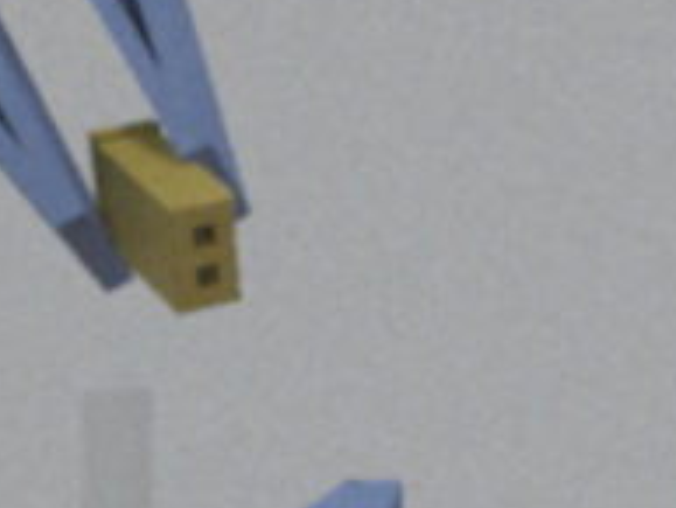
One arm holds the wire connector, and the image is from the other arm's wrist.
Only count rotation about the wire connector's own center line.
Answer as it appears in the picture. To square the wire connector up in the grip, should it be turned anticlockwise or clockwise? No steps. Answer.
Anticlockwise

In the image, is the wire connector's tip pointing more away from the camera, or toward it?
Toward

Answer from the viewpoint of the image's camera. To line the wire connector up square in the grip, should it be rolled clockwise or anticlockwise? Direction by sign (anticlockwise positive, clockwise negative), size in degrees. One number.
23.8

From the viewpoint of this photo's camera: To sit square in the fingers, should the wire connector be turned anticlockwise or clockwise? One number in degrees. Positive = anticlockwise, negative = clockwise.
23.8
